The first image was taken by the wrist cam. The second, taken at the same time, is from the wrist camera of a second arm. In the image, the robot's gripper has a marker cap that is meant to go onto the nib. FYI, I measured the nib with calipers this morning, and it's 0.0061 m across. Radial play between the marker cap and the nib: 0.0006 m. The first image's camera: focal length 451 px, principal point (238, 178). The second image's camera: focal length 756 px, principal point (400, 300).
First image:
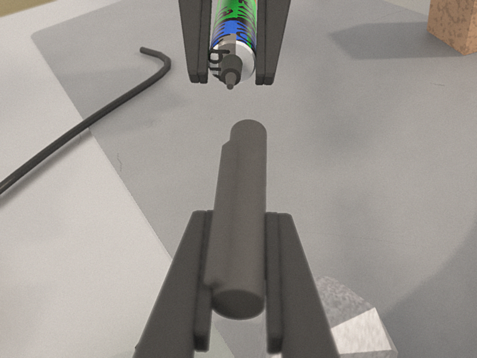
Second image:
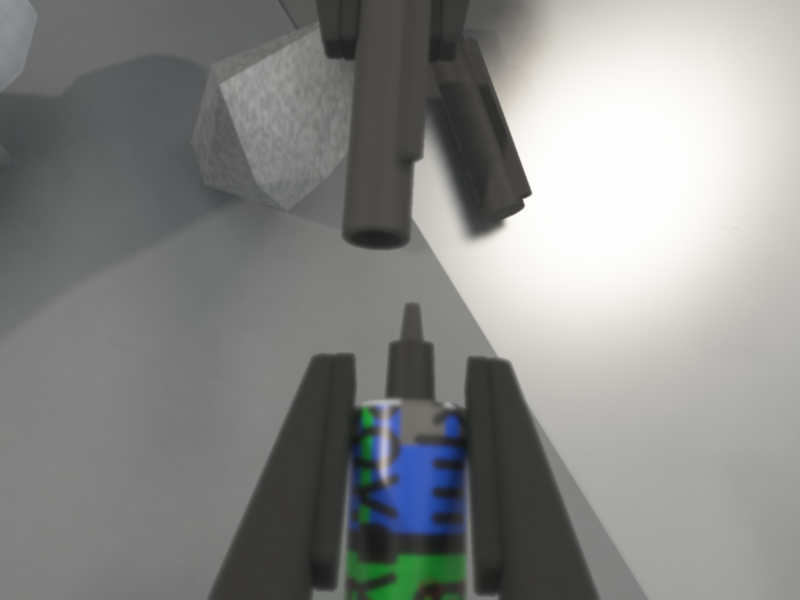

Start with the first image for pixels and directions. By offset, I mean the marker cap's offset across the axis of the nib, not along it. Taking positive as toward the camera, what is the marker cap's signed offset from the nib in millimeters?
-7.1 mm
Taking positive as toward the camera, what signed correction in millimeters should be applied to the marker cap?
+7.1 mm
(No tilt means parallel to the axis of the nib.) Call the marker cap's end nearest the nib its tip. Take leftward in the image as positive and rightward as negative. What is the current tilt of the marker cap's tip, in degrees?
-2°
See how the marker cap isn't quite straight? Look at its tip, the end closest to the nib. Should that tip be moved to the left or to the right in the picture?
Left
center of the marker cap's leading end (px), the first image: (248, 133)
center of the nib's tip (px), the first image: (230, 86)
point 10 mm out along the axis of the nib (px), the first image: (228, 107)
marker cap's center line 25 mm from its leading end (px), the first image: (244, 202)
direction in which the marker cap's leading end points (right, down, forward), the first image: [0.05, -0.66, 0.75]
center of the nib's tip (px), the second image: (412, 304)
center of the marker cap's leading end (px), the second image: (375, 239)
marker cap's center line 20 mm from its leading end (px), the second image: (384, 107)
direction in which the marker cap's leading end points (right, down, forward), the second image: [-0.05, 0.97, -0.25]
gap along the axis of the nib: 10.8 mm
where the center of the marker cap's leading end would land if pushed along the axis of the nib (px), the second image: (372, 317)
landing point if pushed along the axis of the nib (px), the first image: (249, 110)
